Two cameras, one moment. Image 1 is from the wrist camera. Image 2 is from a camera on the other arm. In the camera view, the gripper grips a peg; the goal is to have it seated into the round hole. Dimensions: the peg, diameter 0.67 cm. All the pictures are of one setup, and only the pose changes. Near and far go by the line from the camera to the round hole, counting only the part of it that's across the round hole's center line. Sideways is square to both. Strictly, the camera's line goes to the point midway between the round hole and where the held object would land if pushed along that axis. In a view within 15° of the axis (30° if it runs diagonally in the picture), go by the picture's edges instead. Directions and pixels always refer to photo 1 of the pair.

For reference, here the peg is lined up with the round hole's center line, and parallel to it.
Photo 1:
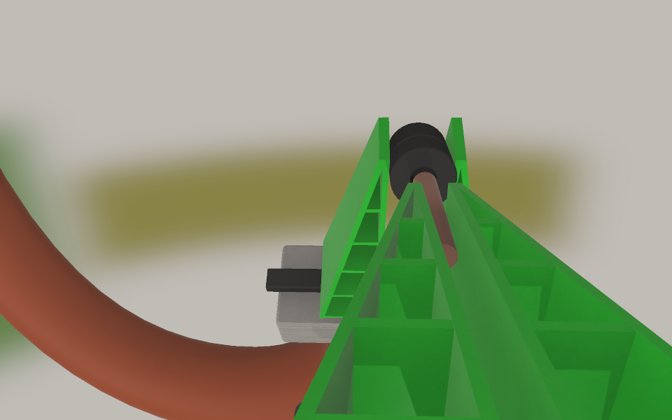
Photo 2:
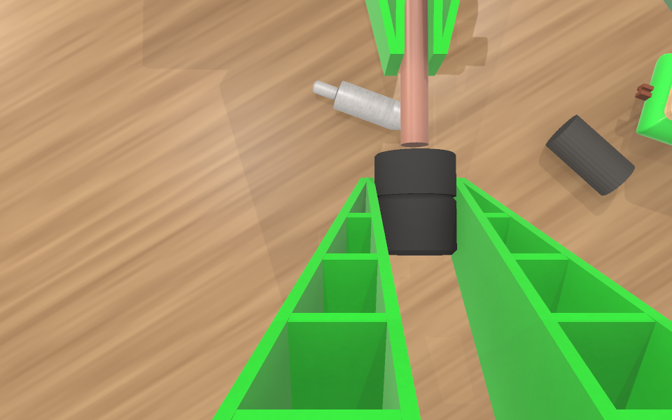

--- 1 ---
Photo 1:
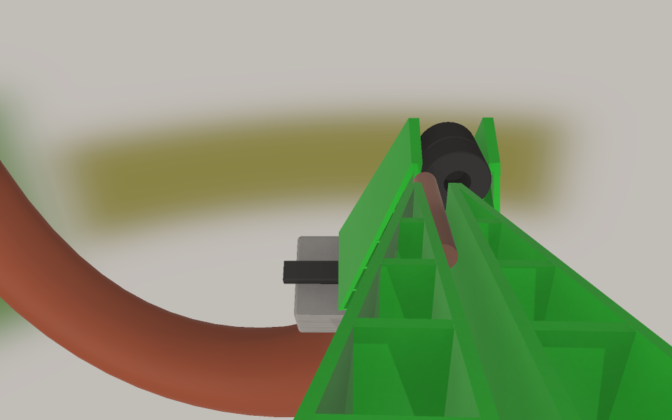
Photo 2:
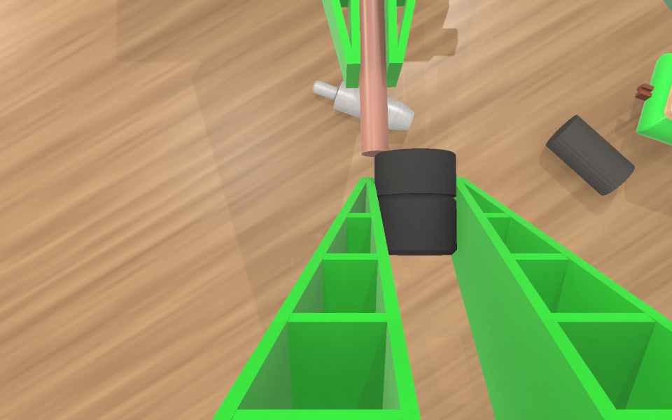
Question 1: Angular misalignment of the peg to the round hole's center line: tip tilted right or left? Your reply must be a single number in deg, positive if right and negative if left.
+0.1
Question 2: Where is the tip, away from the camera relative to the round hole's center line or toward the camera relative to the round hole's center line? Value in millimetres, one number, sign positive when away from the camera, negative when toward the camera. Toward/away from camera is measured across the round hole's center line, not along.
-4
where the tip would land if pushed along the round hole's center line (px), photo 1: (424, 182)

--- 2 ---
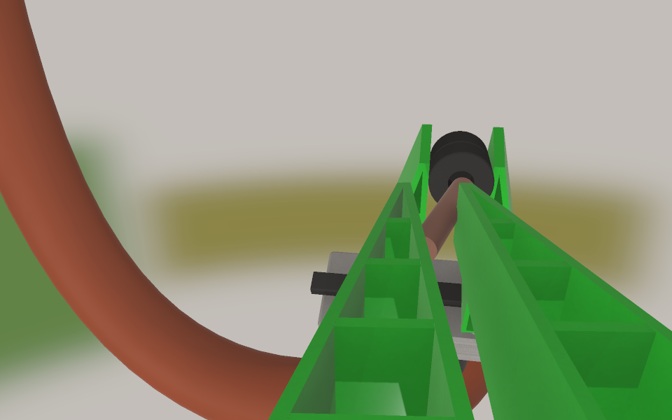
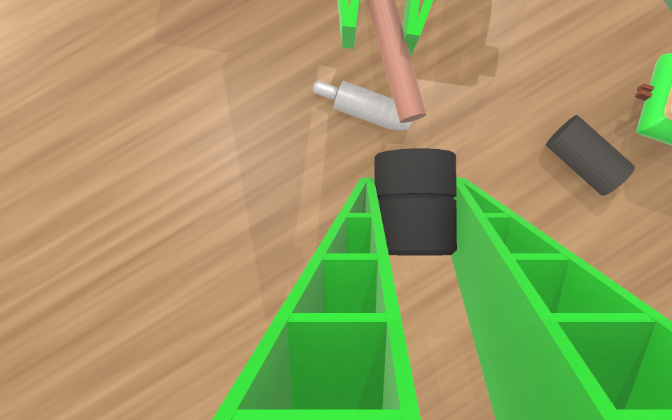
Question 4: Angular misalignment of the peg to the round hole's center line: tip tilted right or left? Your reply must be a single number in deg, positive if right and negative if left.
+14.6
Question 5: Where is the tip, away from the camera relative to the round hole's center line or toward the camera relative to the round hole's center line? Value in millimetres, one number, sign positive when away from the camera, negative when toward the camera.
-2
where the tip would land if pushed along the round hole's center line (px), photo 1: (461, 177)

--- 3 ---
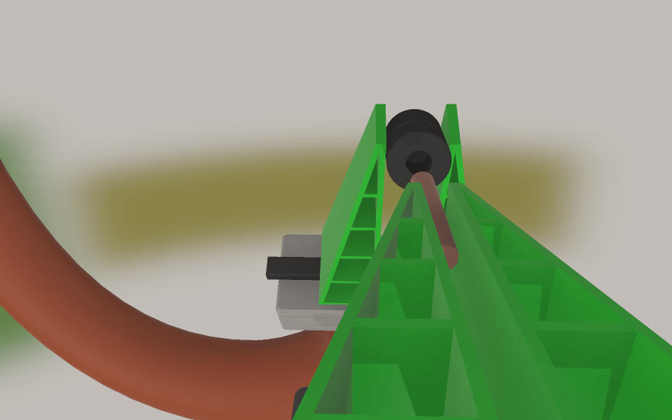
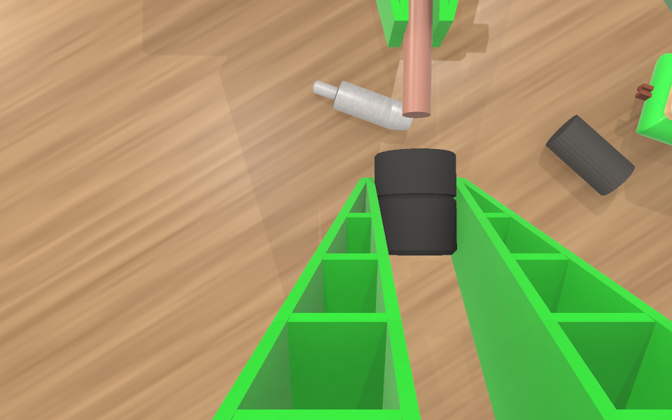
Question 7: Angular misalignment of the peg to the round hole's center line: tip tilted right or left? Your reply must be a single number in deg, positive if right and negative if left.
-1.2
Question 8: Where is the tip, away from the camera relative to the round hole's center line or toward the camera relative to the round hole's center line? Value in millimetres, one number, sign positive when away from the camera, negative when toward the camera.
+2
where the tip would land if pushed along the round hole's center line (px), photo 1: (419, 169)

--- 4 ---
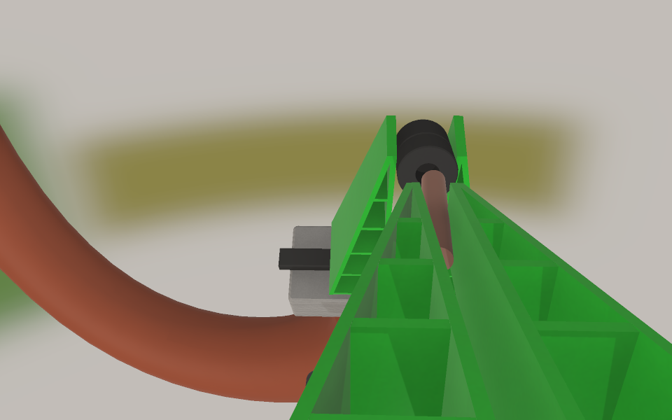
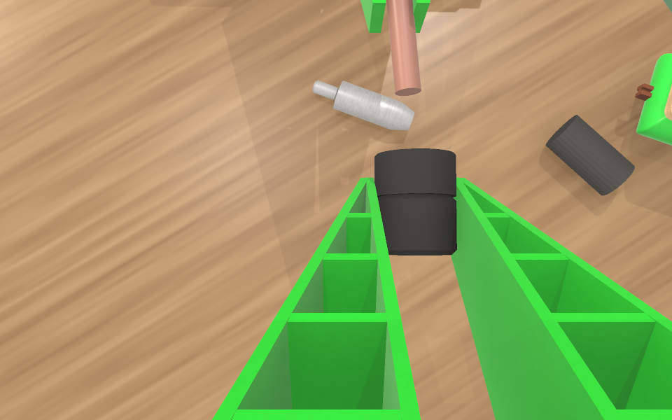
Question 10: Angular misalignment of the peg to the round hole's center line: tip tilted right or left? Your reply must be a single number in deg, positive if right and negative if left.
+4.2
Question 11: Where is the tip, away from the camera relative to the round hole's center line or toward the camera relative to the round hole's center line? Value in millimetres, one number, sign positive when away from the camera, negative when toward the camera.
-7
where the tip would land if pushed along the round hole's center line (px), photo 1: (427, 155)
